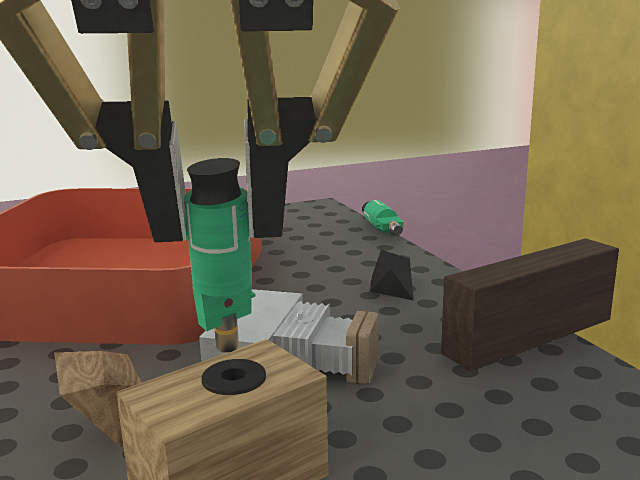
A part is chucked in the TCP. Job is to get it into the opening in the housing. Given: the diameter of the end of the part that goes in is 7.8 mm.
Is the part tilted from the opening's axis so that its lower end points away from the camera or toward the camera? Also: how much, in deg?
9.4 degrees away
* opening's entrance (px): [233, 373]
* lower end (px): [227, 346]
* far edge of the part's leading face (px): [227, 339]
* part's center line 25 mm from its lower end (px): [222, 283]
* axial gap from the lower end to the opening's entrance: 11 mm
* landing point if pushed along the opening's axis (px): [229, 373]
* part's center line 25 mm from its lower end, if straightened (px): [222, 277]
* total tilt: 9.4 degrees
